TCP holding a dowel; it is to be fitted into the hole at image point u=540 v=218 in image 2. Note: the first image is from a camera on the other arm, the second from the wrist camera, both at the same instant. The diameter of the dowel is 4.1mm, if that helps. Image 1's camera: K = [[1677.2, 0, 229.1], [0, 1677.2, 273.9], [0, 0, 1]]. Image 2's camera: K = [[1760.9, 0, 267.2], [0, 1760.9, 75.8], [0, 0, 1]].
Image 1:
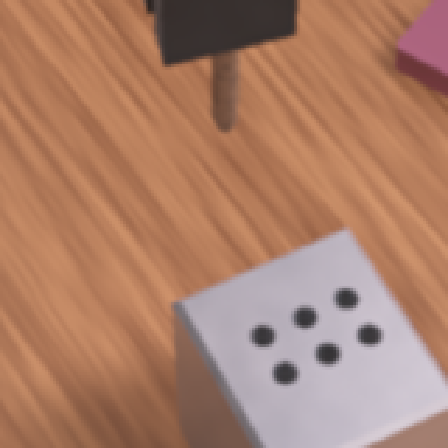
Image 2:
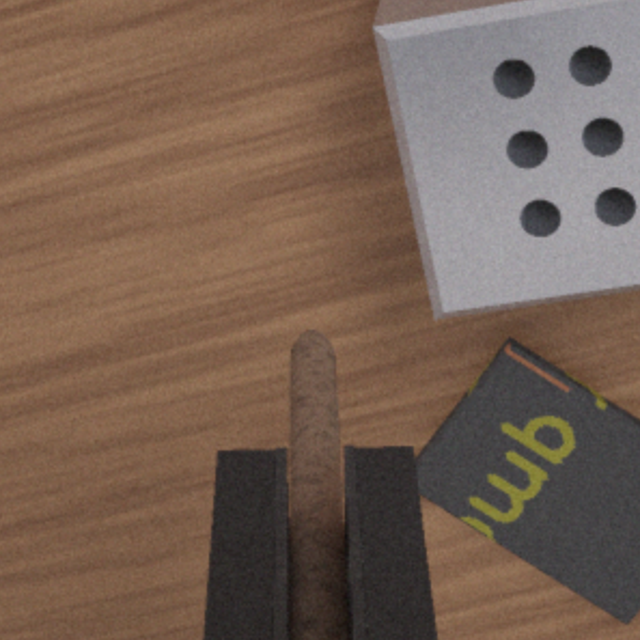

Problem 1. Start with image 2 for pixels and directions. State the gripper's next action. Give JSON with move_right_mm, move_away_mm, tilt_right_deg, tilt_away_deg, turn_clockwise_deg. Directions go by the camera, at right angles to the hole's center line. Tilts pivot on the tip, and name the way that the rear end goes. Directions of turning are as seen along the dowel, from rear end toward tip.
{"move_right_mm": 20.7, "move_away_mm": -2.1, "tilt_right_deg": -7, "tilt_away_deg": -1, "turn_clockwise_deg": 0}
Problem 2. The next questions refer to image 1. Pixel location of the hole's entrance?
(262, 336)
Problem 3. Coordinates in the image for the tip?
(225, 125)
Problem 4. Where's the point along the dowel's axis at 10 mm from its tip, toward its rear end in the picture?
(225, 91)
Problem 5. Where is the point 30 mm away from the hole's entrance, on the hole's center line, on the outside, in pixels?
(264, 234)
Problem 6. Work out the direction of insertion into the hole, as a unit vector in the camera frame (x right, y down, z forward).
[0.01, 0.54, 0.84]
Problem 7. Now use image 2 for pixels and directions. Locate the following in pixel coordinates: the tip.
(312, 343)
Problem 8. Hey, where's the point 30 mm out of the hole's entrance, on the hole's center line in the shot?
(545, 345)
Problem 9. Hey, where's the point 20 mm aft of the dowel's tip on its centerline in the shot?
(315, 459)
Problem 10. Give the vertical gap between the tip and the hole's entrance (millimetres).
30.6
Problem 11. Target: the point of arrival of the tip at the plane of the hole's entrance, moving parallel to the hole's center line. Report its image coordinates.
(343, 215)
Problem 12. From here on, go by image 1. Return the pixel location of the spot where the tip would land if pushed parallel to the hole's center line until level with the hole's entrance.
(227, 234)
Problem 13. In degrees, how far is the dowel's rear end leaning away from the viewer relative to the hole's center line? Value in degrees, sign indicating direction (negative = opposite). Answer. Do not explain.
-6.8
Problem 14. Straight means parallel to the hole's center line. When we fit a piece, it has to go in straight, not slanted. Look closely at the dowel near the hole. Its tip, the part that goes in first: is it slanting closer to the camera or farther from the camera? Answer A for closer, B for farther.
B
